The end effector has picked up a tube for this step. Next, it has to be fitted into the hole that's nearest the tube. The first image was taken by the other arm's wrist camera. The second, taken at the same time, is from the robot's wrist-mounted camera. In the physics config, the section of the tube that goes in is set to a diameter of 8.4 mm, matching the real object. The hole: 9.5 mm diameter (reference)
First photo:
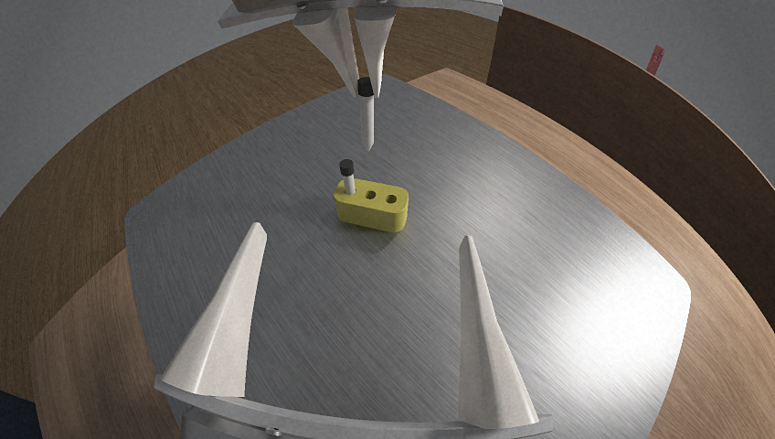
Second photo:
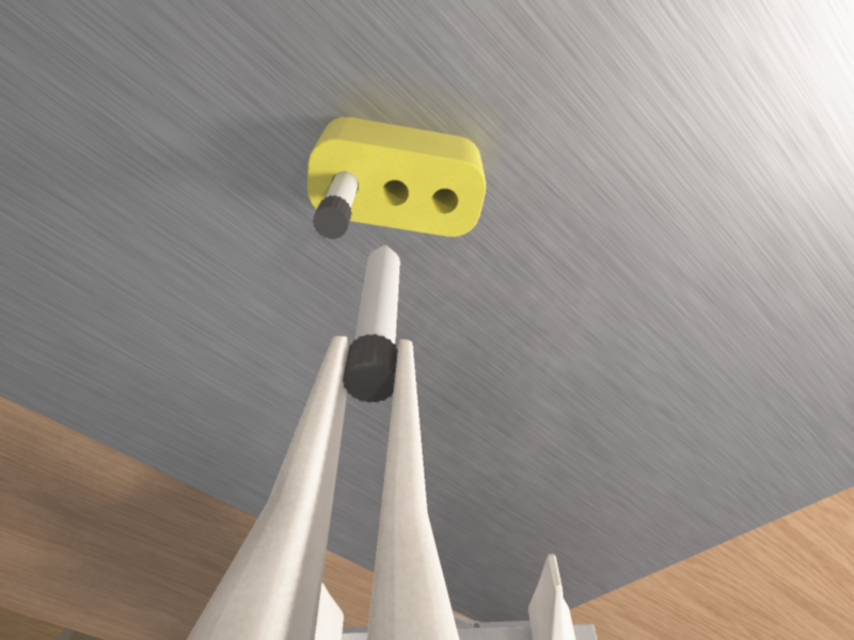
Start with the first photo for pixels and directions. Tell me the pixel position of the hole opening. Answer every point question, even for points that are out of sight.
(370, 194)
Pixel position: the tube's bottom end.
(367, 150)
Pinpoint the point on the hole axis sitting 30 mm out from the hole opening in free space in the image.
(368, 167)
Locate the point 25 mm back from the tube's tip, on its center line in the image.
(367, 120)
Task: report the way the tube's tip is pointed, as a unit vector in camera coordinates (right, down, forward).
[-0.03, 0.60, 0.80]
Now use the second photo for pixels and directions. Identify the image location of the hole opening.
(395, 192)
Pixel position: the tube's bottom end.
(385, 248)
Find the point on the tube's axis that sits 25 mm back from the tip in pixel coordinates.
(379, 298)
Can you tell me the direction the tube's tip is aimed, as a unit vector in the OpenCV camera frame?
[-0.01, -0.58, 0.81]
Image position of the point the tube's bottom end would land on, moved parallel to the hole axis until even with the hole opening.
(395, 186)
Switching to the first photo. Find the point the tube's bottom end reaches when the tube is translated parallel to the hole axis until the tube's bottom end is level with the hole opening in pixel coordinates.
(370, 192)
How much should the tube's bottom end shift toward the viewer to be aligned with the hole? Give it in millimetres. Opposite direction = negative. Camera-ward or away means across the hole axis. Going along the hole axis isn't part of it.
2
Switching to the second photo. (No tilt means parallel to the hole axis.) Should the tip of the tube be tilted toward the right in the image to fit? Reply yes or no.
yes
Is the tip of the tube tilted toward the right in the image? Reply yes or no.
no
